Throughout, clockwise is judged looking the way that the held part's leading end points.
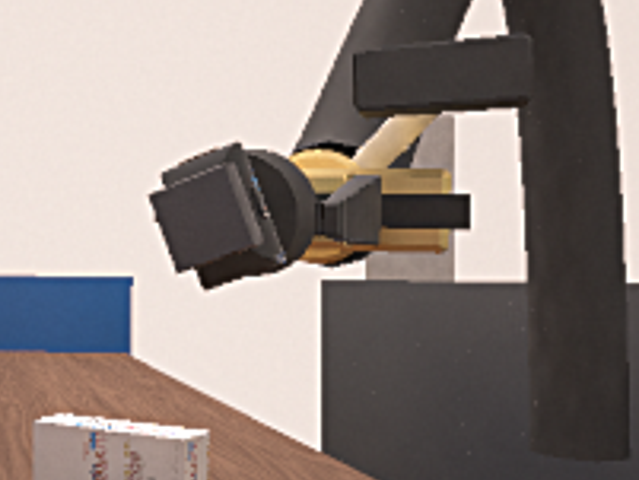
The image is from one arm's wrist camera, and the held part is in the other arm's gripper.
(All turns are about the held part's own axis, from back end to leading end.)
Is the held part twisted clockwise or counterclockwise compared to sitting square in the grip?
clockwise
